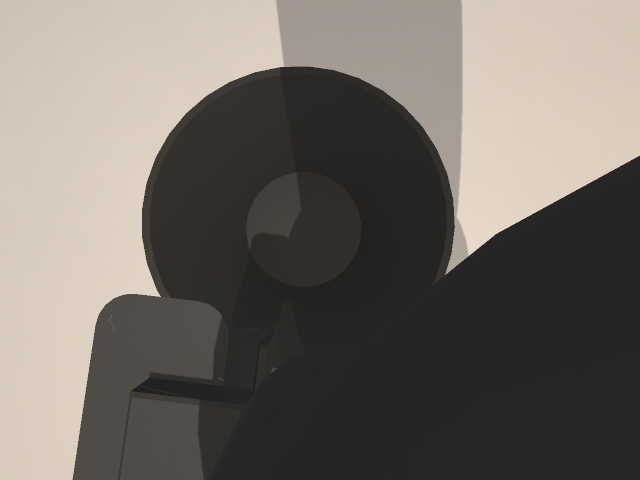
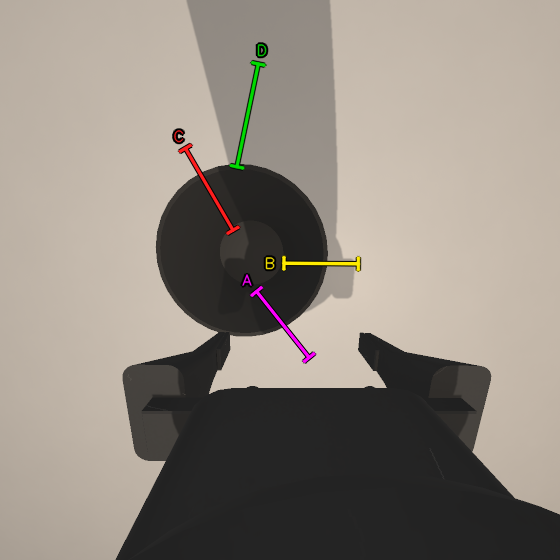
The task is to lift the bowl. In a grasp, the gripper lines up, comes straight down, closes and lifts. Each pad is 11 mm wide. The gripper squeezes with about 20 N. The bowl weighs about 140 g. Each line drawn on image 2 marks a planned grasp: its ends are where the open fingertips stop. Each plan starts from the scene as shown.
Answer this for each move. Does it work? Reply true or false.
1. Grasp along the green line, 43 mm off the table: false
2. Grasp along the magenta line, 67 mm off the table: false
